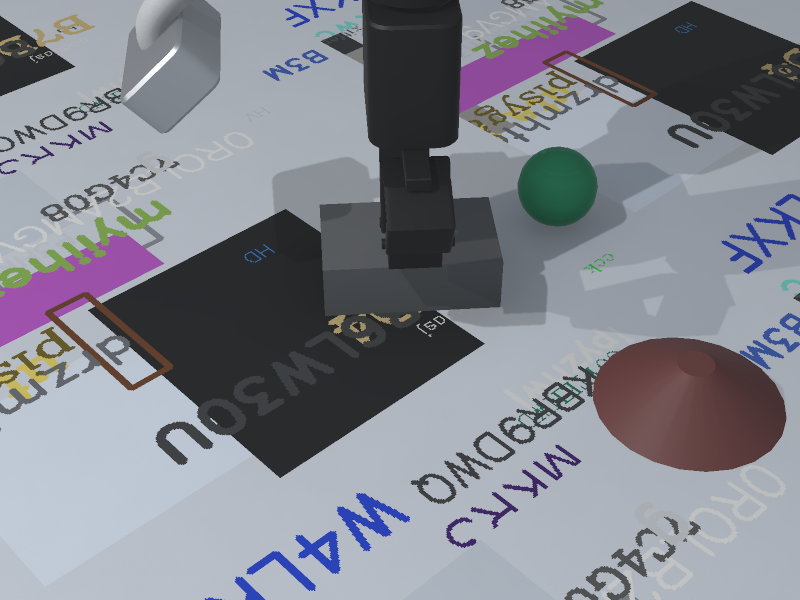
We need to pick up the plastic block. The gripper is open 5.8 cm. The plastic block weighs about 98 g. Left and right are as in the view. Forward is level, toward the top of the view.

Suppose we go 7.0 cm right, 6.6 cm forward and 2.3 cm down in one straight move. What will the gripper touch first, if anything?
The plastic block
